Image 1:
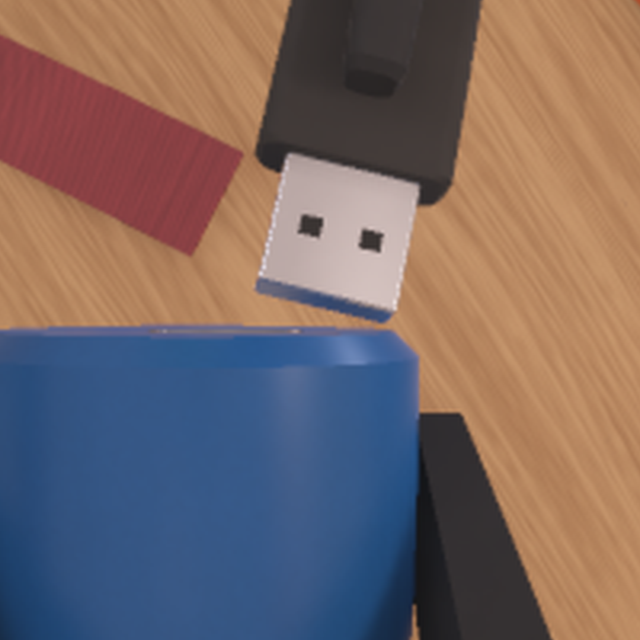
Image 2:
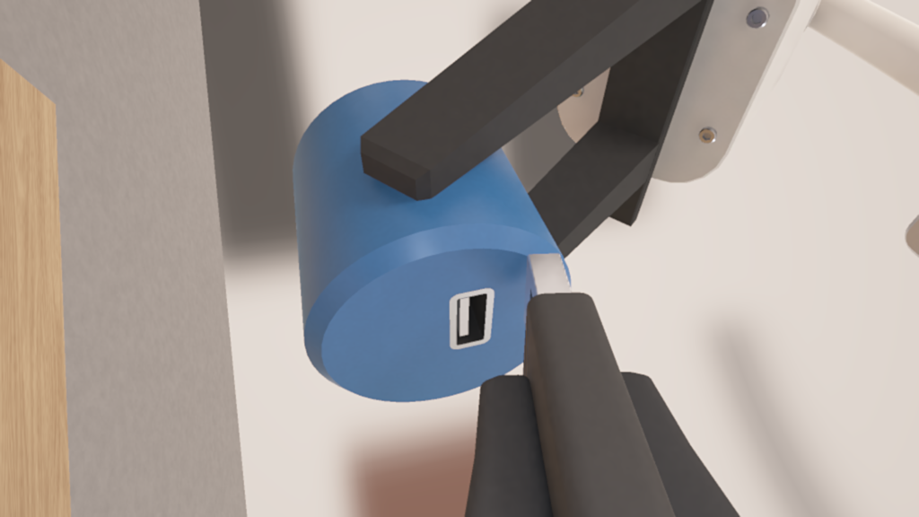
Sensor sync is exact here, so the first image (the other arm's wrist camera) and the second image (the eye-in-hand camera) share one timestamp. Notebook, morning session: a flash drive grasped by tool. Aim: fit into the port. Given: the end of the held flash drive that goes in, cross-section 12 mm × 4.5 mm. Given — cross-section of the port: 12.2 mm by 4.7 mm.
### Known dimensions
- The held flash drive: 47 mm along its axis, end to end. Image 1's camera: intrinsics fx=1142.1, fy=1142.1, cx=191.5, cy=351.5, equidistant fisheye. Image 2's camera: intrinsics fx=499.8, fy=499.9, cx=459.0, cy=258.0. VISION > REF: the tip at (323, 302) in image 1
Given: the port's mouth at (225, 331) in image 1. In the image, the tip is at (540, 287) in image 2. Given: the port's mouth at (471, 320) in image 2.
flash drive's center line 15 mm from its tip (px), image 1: (357, 144)
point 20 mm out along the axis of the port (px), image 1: (225, 118)
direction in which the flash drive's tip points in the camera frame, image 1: [-0.23, 0.95, -0.20]
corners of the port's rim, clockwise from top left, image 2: (456, 298), (487, 292), (484, 339), (456, 345)
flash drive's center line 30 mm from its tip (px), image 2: (587, 479)
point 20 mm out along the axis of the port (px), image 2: (513, 441)
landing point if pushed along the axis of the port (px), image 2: (534, 274)
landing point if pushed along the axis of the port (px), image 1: (323, 334)
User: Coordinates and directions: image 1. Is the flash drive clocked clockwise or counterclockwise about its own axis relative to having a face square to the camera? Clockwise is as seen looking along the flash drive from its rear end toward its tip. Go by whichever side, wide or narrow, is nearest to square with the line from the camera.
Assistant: counterclockwise
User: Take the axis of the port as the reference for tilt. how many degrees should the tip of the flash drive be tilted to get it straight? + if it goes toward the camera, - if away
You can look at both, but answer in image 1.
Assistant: -15°
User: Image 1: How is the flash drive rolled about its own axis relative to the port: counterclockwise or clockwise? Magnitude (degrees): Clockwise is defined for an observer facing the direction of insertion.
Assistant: 0°
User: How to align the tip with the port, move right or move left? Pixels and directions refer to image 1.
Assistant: left
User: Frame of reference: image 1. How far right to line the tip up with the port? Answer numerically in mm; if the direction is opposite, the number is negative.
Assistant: -8.8
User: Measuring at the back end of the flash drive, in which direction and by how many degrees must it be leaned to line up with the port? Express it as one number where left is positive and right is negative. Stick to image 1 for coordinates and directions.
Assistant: +12°
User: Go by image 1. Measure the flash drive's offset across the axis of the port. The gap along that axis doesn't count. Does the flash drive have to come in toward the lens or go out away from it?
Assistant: out
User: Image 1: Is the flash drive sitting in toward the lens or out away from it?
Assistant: in
